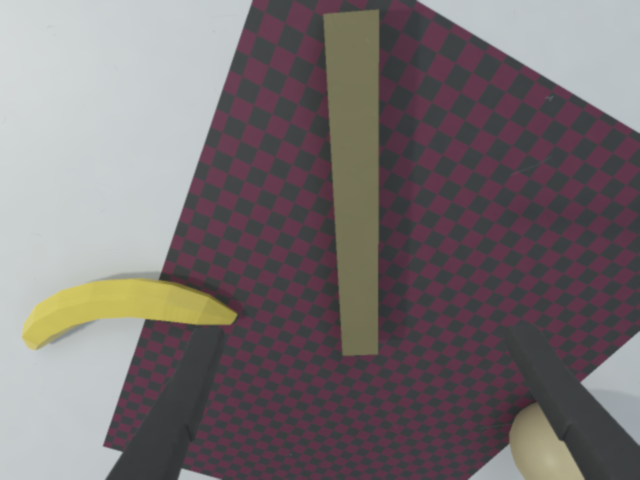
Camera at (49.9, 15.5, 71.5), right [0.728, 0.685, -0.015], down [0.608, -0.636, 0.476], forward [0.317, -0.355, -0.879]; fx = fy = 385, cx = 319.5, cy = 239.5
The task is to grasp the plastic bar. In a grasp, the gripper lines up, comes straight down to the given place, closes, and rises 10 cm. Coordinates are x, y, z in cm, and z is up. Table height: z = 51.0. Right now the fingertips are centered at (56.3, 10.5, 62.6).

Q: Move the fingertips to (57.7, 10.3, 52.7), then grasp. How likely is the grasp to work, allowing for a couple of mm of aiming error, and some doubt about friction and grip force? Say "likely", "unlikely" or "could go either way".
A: could go either way

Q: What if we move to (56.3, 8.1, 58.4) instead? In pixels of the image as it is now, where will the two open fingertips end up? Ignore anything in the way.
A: (214, 297) and (414, 295)

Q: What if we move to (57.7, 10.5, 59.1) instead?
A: (274, 292) and (488, 290)

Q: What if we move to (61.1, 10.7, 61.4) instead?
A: (340, 379) and (571, 378)

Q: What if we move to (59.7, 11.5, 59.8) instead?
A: (329, 318) and (549, 316)
